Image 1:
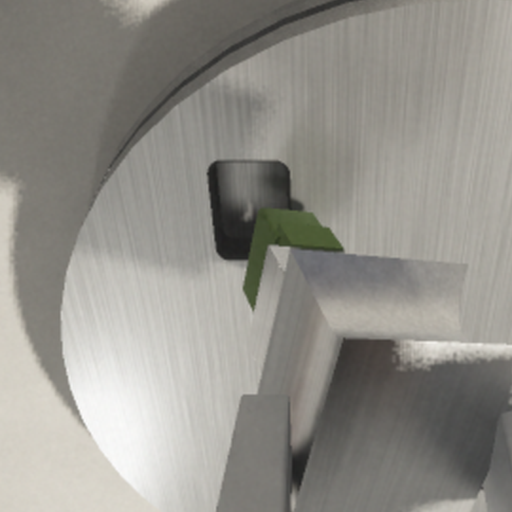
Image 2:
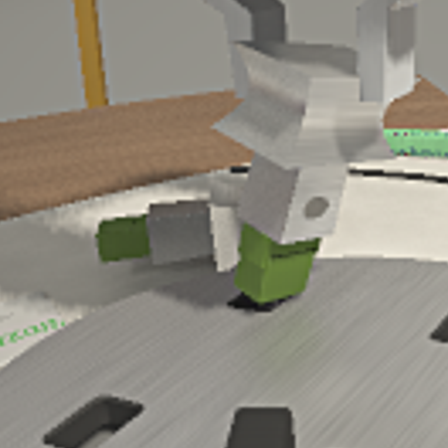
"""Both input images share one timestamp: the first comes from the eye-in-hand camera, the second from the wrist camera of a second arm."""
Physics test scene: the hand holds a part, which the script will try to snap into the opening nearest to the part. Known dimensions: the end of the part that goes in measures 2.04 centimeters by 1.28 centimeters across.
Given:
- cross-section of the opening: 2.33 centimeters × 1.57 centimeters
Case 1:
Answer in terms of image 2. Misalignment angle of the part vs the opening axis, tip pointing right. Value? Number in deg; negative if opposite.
-18

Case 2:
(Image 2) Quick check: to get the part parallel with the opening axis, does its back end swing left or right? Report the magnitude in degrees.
left, 18 degrees

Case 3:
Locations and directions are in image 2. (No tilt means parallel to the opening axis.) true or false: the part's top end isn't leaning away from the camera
true

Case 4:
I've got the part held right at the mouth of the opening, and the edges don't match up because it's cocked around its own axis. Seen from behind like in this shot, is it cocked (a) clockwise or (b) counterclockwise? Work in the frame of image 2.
a

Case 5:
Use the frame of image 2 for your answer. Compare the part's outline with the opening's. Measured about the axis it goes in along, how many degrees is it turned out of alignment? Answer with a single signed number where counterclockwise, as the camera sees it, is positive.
-15 degrees

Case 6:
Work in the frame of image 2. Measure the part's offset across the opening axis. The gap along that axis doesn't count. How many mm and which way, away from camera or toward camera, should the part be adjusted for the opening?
8 mm away from the camera.

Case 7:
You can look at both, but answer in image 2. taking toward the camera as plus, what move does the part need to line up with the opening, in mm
-8 mm

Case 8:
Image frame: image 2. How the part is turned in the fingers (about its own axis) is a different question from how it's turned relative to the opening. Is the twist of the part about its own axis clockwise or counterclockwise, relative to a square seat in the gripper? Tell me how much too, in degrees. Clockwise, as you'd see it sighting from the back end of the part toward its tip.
clockwise, 14 degrees
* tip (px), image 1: [276, 251]
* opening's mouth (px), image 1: [251, 213]
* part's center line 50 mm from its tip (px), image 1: [350, 381]
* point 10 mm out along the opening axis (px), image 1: [248, 238]
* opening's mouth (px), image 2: [267, 294]
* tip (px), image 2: [269, 288]
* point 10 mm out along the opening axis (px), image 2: [263, 265]
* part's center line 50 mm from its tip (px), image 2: [307, 137]
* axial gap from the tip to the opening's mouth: 0.005 m
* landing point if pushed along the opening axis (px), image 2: [271, 304]
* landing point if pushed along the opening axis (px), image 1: [277, 237]
